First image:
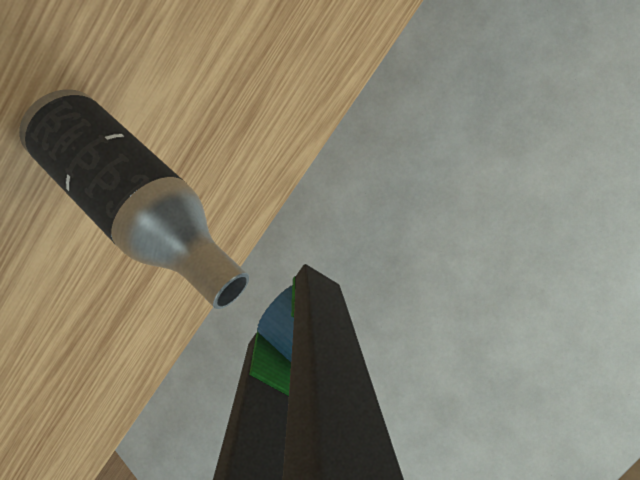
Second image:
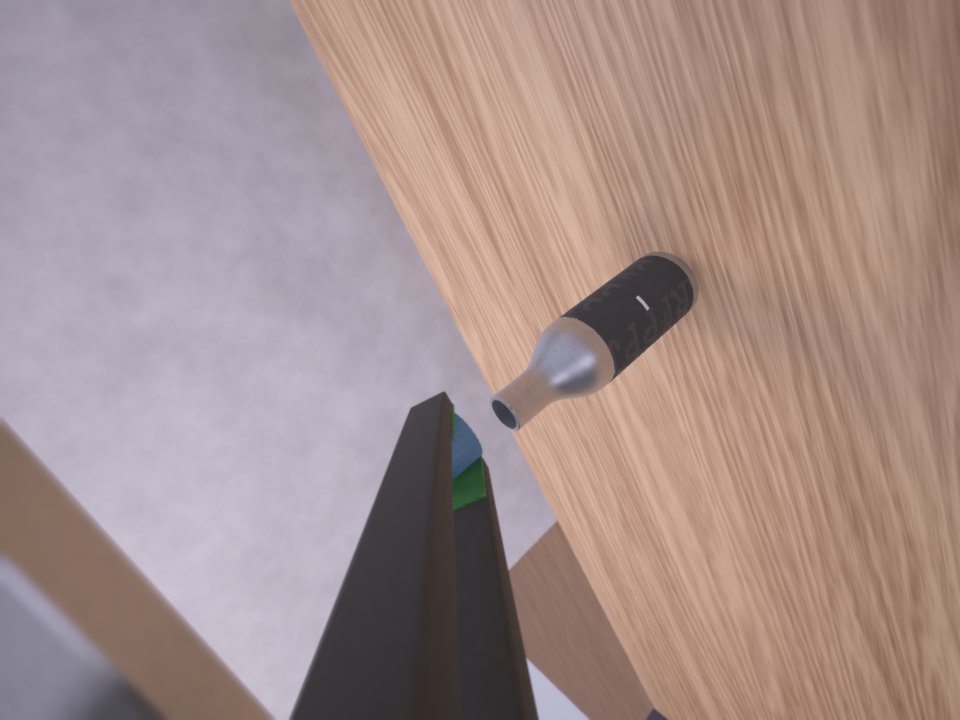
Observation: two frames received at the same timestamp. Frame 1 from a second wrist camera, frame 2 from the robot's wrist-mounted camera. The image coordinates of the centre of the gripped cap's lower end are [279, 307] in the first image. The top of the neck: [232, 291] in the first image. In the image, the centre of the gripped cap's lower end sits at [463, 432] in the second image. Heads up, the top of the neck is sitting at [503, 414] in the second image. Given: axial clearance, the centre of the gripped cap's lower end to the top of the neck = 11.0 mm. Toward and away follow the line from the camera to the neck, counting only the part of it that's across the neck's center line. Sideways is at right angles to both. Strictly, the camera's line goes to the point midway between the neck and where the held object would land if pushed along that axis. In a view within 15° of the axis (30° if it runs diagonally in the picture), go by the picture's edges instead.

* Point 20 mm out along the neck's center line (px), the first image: [278, 337]
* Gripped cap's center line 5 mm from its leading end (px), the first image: [291, 318]
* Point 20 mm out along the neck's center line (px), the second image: [457, 452]
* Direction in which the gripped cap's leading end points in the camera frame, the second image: [0.74, -0.55, 0.40]
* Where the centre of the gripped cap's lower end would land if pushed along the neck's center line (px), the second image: [486, 414]
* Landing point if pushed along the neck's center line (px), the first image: [255, 285]
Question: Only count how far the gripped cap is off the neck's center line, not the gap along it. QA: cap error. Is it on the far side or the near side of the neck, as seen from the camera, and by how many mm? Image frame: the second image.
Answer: Far side, 11 mm
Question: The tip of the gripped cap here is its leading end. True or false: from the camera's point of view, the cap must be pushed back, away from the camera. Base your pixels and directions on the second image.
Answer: False
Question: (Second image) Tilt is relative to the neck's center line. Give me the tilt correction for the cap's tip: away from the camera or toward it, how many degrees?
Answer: Away from the camera, 2°
